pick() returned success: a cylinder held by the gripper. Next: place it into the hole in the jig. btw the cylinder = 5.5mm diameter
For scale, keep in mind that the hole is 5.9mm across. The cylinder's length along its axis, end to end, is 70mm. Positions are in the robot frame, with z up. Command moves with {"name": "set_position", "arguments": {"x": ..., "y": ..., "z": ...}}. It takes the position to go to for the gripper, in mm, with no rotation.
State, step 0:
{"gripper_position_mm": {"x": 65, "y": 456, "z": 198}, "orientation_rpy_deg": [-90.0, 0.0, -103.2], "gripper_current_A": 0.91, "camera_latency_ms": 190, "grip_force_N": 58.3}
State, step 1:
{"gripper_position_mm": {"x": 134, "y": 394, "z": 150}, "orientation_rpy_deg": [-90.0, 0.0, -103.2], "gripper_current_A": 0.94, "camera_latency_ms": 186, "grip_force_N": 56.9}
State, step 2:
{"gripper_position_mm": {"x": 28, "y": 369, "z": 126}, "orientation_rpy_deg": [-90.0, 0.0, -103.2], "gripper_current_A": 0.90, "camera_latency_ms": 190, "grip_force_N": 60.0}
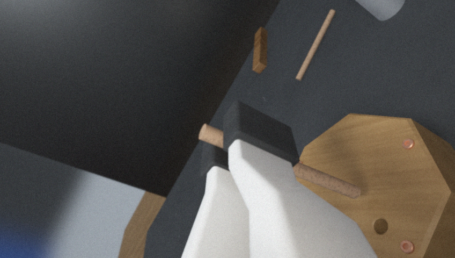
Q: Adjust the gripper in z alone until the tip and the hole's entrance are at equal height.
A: {"name": "set_position", "arguments": {"x": 28, "y": 369, "z": 120}}
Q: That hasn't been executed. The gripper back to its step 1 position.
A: {"name": "set_position", "arguments": {"x": 134, "y": 394, "z": 150}}
